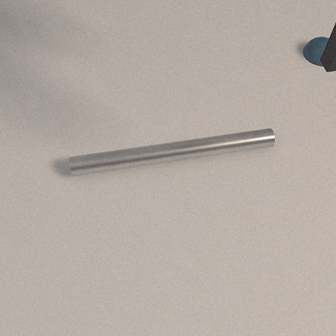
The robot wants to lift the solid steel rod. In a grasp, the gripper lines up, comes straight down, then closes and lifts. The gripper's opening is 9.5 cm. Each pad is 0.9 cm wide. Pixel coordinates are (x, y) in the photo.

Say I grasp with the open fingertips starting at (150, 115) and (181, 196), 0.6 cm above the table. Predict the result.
It's held firmly, and lifts cleanly.
